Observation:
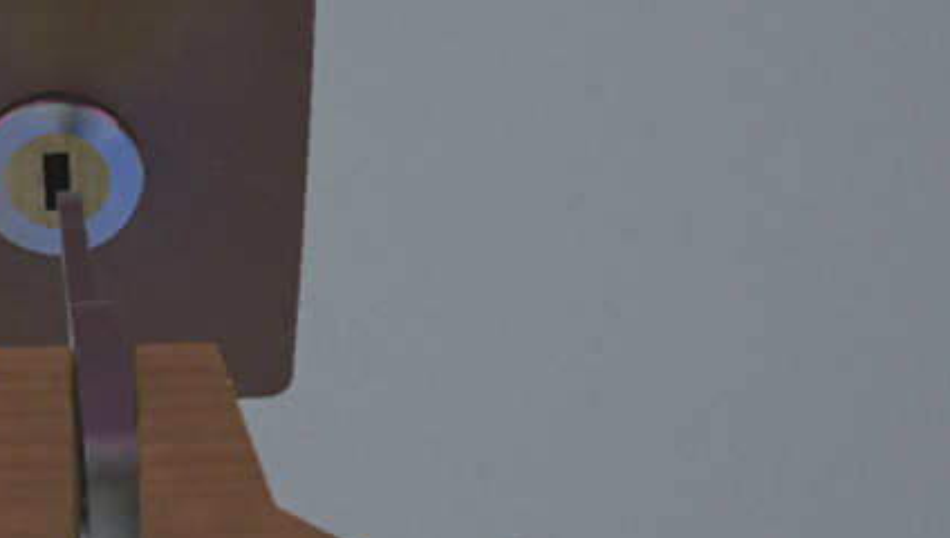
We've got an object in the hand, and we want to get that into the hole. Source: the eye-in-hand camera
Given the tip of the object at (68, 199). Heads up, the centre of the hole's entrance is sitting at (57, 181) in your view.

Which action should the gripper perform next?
Swing the object's tail end 4 deg left, pivoting on its leading end. Shift the object 1.4 mm left and 1.9 mm away from the camera. Then push it straight in.

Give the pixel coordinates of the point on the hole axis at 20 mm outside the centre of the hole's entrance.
(52, 263)

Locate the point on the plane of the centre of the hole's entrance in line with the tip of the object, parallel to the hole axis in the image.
(69, 168)
